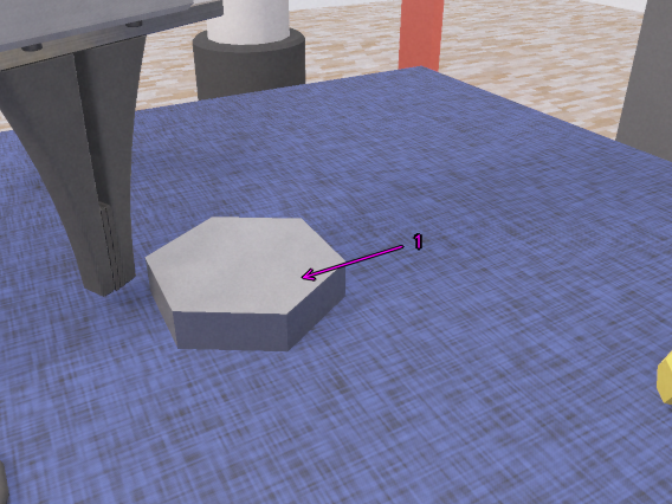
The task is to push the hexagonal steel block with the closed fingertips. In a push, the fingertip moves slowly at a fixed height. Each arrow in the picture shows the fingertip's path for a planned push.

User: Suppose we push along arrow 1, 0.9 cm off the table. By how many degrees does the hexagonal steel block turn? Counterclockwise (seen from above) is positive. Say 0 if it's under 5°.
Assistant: -16
